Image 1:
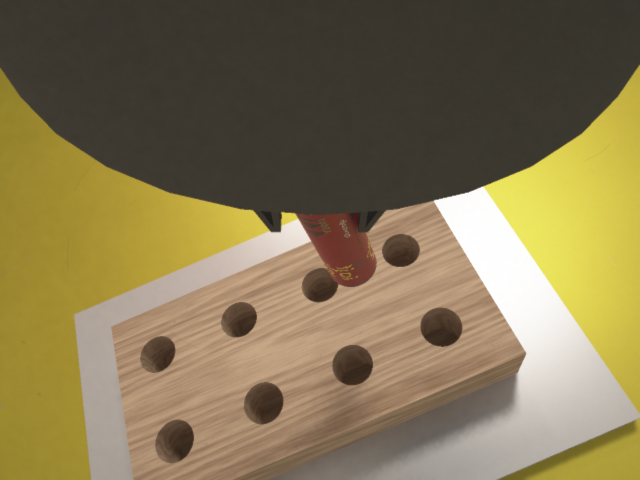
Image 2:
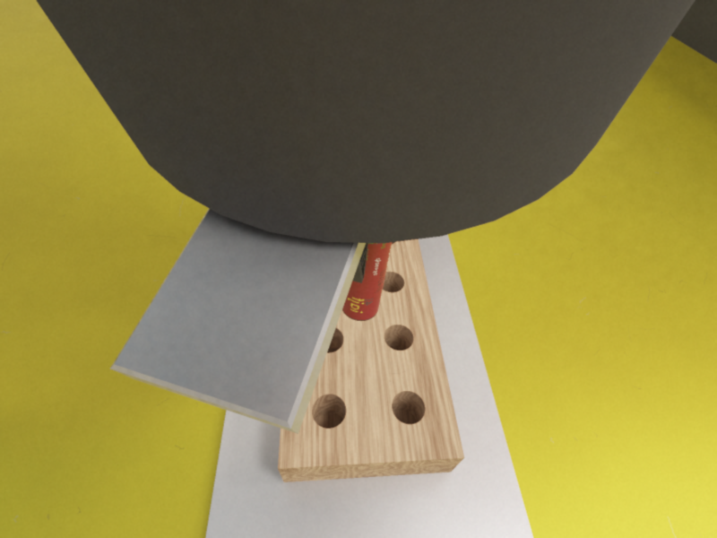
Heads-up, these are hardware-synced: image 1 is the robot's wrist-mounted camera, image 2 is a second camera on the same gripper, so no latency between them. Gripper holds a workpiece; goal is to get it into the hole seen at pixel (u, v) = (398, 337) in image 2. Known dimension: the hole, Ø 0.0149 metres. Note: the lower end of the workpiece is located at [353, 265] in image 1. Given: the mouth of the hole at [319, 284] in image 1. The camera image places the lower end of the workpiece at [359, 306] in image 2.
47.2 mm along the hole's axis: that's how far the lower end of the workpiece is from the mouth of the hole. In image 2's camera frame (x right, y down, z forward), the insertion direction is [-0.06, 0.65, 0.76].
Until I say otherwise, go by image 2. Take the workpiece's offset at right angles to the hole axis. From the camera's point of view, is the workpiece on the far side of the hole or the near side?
The near side
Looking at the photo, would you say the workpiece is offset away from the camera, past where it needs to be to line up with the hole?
No
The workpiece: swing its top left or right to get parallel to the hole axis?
Left
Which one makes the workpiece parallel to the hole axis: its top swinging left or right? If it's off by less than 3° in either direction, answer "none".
none
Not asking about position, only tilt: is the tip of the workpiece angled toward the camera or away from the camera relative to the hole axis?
Toward
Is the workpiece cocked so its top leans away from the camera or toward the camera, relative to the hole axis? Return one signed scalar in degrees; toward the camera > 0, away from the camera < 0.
-4
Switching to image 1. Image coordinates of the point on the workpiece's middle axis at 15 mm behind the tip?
[341, 240]
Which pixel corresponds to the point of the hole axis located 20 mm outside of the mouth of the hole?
[308, 262]
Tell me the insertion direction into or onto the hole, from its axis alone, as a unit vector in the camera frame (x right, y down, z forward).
[0.20, 0.48, 0.85]
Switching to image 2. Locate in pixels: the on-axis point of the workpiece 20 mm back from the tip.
[365, 270]
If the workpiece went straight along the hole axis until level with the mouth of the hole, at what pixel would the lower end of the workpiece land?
[354, 362]
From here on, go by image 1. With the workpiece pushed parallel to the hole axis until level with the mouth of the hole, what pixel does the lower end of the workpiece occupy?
[371, 321]
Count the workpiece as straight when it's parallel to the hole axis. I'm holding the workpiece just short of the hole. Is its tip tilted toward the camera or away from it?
Toward the camera.
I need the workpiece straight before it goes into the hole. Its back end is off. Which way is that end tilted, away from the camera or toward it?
Away from the camera.
